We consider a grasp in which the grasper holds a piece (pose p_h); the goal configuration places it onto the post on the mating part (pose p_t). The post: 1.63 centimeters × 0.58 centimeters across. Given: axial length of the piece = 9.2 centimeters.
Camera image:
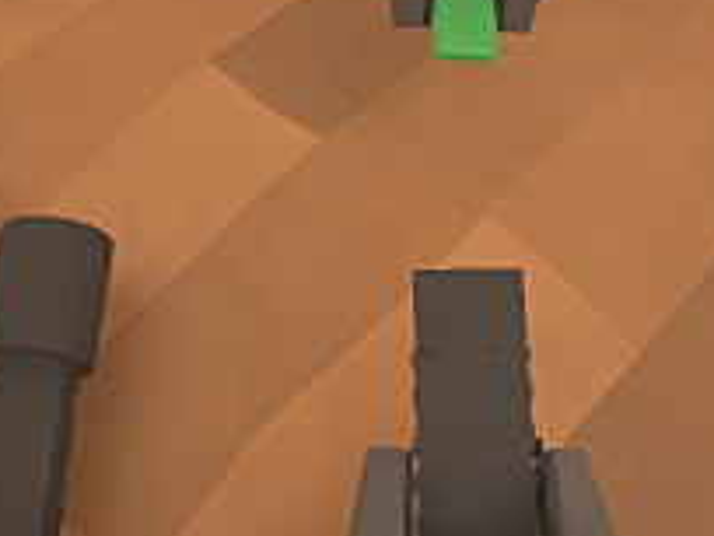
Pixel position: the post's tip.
[465, 58]
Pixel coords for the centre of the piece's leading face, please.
[466, 277]
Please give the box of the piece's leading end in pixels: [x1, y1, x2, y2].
[412, 266, 523, 287]
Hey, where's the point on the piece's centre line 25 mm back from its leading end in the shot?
[471, 392]
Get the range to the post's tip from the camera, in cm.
19.8 cm
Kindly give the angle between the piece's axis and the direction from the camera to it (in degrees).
72
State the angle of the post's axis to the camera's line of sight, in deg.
56
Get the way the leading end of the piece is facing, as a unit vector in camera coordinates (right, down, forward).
[-0.02, -0.94, 0.33]
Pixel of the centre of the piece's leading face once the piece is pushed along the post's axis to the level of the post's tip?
[463, 54]
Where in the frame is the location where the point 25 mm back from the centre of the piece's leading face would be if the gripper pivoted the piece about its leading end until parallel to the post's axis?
[466, 392]
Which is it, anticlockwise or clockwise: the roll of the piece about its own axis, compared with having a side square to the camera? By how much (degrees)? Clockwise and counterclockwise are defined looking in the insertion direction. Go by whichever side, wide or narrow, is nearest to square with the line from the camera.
4° clockwise
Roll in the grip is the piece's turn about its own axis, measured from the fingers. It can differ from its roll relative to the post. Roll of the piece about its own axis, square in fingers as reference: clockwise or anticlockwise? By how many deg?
1° anticlockwise
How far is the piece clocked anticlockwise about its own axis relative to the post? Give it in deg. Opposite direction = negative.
3
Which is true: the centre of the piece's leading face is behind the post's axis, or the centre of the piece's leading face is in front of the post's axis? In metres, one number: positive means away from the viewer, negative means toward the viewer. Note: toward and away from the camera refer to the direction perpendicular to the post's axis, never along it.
-0.0018
